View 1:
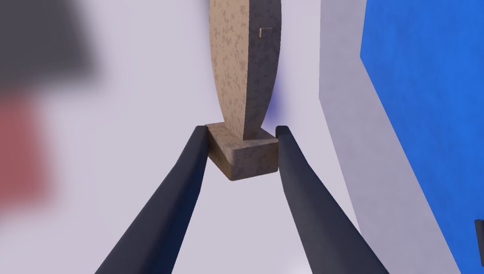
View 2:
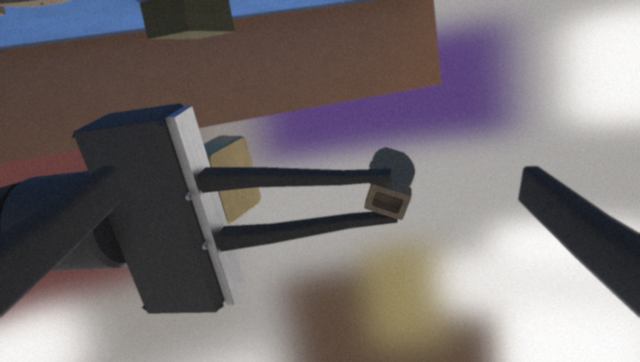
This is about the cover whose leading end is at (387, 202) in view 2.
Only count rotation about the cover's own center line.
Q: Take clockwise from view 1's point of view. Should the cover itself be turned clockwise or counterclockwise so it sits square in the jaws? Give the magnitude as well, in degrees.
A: clockwise, 25 degrees

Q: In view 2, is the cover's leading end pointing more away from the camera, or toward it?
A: toward

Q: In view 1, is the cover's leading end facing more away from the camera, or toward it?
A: away

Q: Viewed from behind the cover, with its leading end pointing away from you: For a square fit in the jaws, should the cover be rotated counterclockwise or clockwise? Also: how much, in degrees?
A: clockwise, 25 degrees
